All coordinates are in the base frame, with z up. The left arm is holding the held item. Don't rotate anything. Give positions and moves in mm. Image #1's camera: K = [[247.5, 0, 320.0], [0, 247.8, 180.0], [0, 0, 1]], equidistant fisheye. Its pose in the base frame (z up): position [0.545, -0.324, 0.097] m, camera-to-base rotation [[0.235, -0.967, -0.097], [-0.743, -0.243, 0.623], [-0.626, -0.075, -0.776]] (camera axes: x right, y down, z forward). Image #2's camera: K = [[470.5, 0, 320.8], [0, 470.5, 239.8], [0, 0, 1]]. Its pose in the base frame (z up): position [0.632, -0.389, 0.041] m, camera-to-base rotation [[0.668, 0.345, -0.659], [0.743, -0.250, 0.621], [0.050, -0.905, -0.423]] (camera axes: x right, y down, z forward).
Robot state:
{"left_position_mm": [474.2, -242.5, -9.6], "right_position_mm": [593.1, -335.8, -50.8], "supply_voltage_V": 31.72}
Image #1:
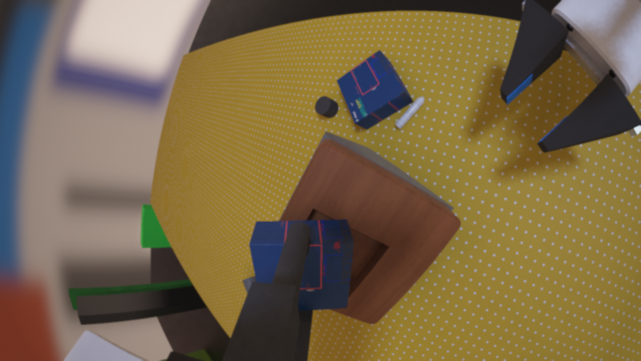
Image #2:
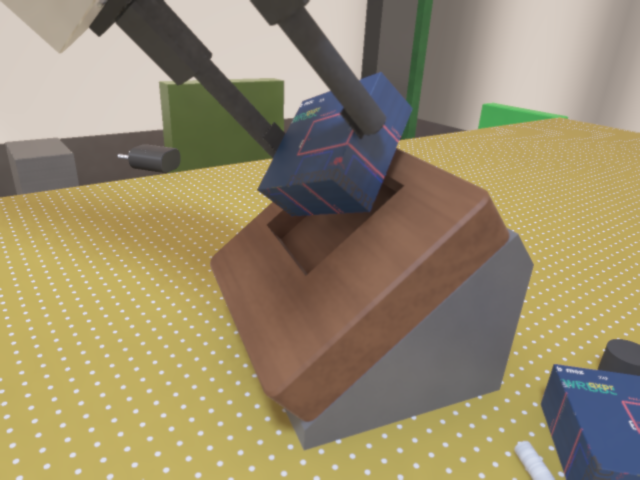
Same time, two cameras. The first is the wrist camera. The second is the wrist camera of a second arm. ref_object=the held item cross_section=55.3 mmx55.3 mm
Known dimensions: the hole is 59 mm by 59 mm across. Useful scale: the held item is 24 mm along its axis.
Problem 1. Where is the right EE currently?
[593.1, -335.8, -50.8]

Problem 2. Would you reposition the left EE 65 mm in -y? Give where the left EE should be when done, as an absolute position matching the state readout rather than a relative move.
[474.2, -307.5, -9.6]

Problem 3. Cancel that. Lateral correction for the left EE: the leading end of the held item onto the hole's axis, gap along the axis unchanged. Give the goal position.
[469.8, -257.7, -22.8]
